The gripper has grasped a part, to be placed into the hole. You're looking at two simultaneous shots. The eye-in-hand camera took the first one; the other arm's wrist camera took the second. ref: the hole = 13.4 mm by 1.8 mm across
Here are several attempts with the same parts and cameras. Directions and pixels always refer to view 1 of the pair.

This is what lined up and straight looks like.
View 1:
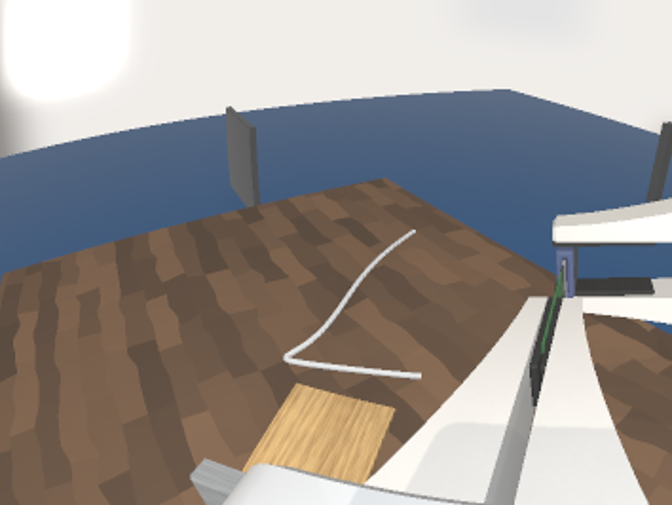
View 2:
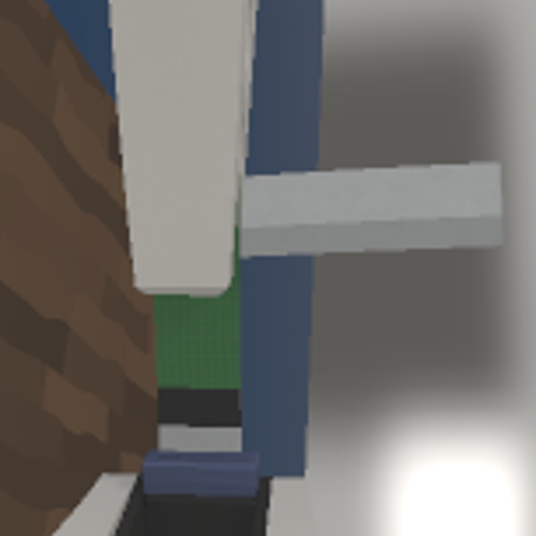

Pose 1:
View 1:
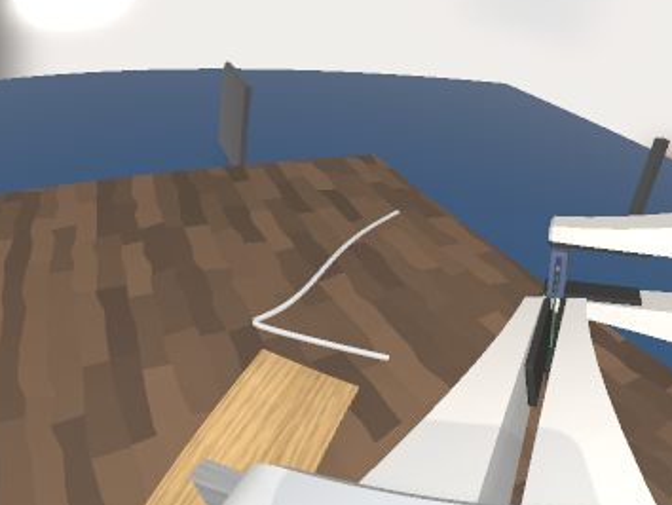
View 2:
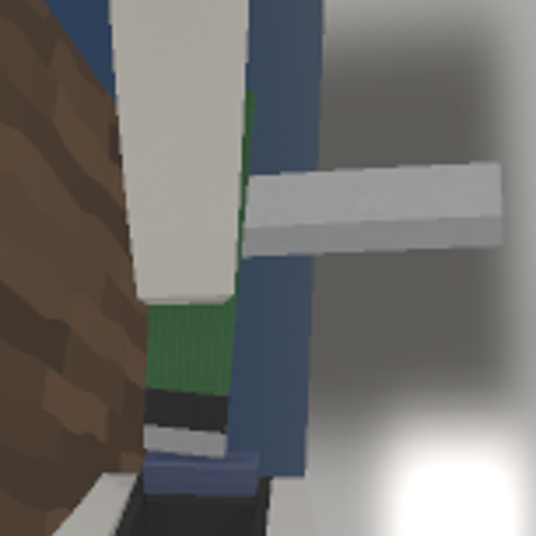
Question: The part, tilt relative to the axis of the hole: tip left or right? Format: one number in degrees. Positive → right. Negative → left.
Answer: -3

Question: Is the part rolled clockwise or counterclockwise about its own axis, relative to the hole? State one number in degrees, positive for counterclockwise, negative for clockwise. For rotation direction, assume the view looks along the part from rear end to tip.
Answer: 0

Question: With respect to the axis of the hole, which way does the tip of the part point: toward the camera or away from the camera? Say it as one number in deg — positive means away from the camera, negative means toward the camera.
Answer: 6
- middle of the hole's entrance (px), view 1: (556, 276)

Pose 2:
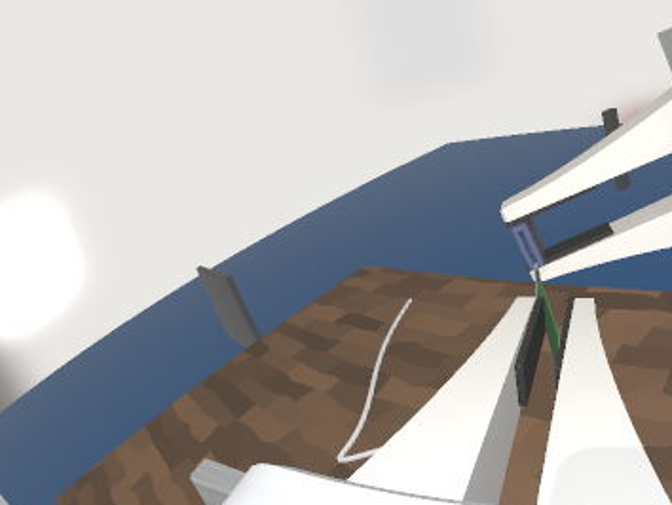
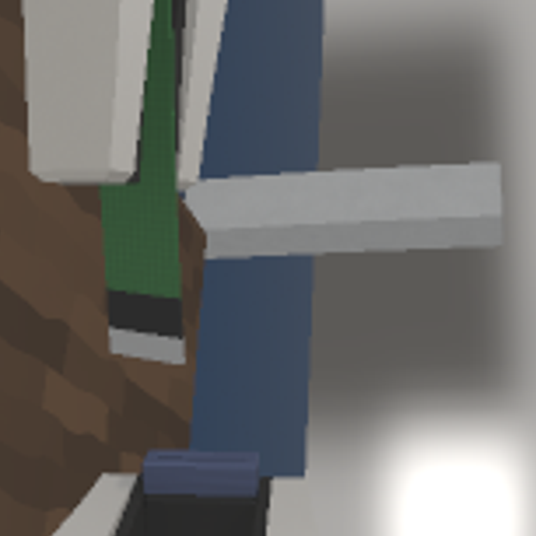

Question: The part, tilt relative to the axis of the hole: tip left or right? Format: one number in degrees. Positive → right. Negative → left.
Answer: -6

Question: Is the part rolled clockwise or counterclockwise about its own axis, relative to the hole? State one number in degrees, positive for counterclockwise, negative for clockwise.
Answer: -22

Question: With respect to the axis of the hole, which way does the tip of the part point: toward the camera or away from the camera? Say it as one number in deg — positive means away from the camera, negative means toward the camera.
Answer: 2
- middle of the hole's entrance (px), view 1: (527, 247)

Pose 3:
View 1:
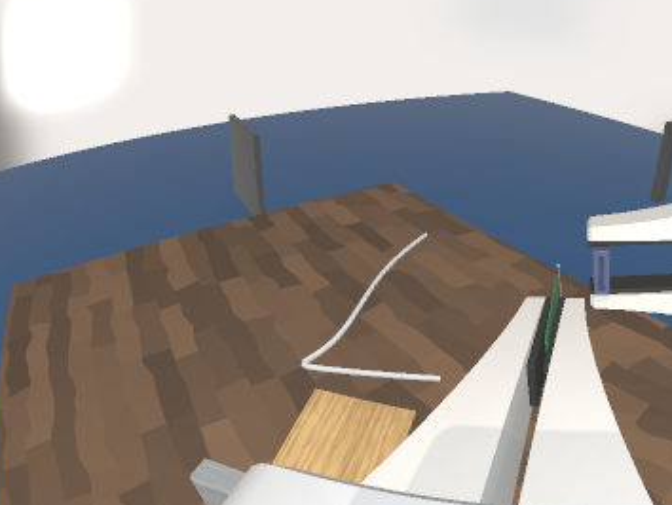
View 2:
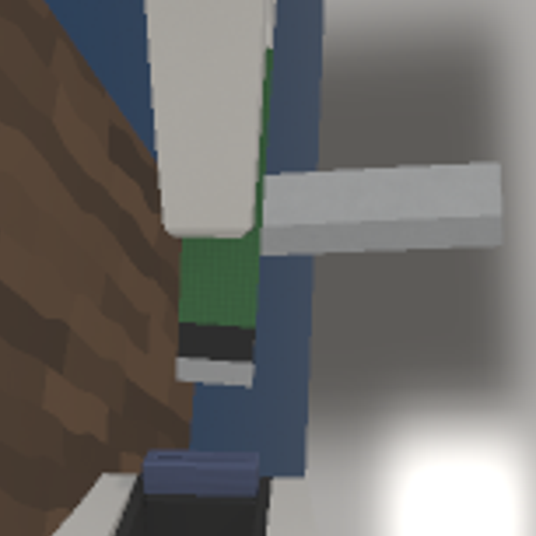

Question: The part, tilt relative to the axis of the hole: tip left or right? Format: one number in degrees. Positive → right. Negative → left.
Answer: -2

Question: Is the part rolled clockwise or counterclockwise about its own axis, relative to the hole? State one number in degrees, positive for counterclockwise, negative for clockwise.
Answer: -1

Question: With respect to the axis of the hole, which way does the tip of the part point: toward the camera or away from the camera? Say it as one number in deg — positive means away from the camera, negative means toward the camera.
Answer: 4
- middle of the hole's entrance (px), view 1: (601, 274)

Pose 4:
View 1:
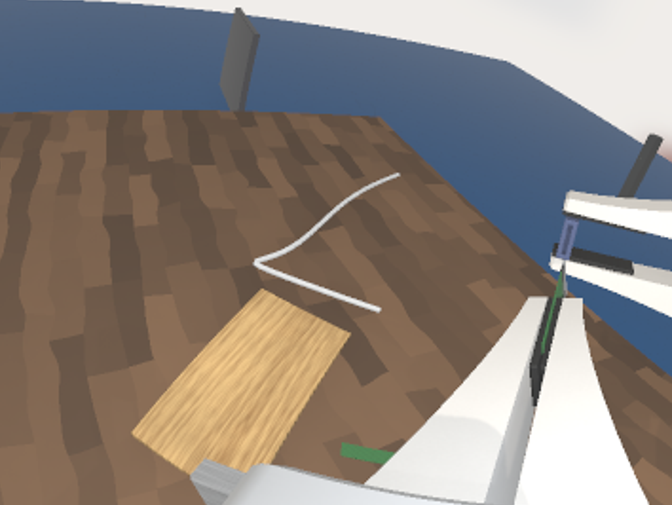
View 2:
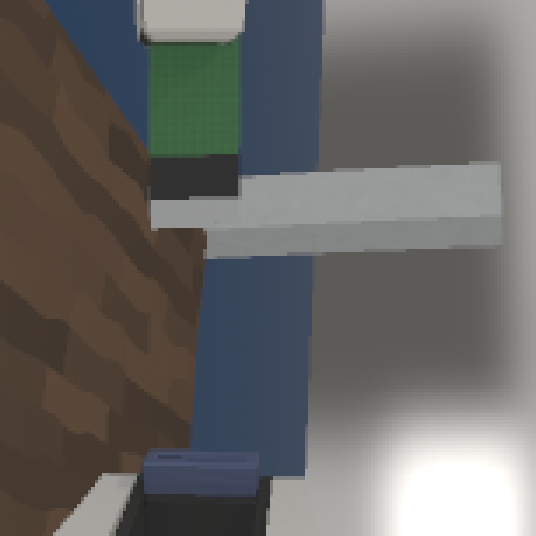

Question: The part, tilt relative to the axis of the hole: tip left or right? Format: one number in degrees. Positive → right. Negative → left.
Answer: 0

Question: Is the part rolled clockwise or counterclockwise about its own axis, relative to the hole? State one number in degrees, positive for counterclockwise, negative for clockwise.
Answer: 15

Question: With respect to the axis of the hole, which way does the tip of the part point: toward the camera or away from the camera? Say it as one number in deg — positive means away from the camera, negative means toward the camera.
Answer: 0
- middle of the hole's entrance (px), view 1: (566, 240)

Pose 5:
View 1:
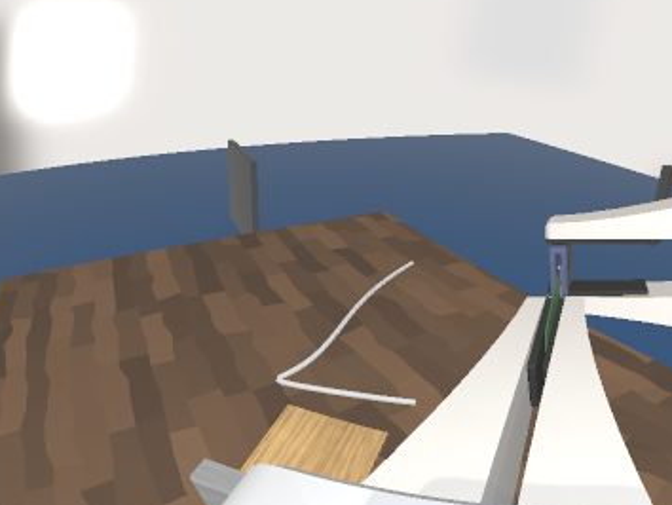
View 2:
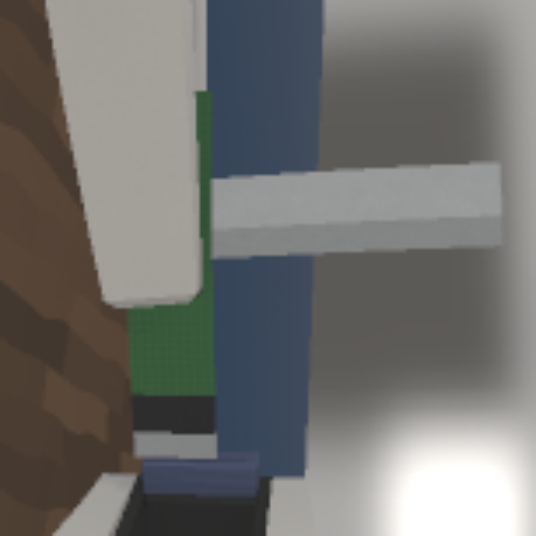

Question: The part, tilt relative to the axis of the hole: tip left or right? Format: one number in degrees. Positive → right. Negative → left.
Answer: -2

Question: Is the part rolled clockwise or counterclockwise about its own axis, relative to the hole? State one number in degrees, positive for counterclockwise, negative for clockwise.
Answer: 0

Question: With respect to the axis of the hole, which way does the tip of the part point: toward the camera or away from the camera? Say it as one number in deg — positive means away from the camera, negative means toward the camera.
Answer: 1
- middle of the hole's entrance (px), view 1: (558, 272)
